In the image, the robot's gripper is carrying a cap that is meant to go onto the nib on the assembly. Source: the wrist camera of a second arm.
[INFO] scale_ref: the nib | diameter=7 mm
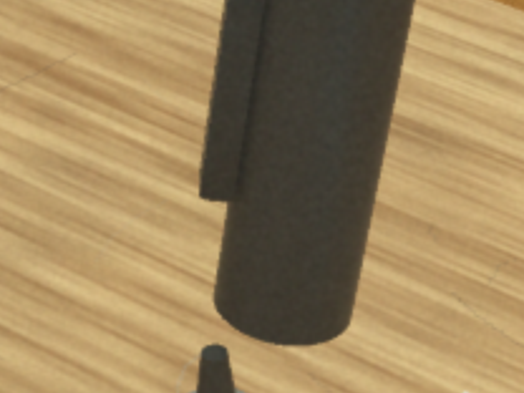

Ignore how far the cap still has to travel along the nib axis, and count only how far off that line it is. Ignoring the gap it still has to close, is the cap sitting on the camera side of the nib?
No

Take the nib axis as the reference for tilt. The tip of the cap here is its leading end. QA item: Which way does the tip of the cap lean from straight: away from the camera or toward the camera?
The tip leans 3° toward the camera.

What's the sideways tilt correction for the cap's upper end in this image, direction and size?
Left, 9°

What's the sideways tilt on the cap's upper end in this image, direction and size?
Right, 9°

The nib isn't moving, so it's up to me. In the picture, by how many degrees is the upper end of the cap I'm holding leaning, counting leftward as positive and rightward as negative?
-9°

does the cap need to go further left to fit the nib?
yes
